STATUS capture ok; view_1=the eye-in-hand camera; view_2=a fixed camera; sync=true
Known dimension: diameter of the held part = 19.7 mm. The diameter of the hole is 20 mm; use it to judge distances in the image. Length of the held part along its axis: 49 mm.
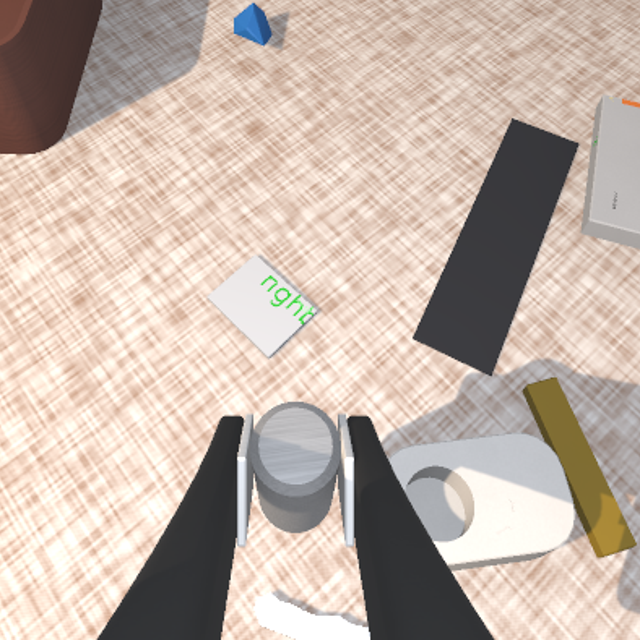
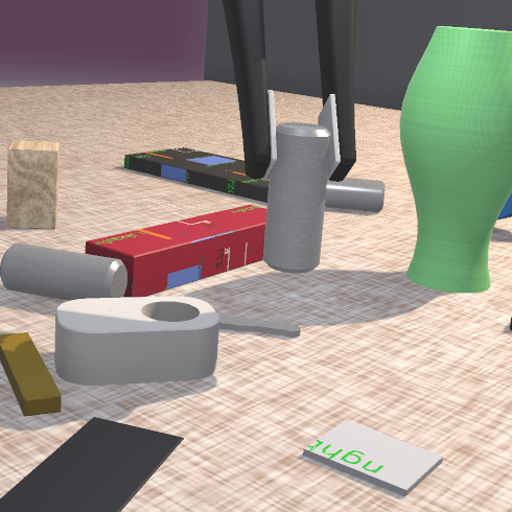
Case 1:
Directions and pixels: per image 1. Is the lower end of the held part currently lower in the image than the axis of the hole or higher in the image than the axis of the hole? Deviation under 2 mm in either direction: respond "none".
none

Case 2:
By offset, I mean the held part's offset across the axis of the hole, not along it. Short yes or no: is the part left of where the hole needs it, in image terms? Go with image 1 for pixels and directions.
Yes

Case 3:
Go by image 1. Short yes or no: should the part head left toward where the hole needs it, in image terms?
No
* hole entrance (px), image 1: [439, 503]
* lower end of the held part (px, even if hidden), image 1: [295, 493]
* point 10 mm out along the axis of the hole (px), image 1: [445, 495]
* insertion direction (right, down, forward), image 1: [0.00, 0.58, 0.81]
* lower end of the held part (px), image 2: [290, 266]
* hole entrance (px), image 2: [170, 311]
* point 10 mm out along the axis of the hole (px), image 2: [172, 283]
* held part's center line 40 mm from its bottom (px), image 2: [300, 152]
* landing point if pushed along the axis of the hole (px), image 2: [286, 311]
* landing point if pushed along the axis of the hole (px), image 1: [295, 505]
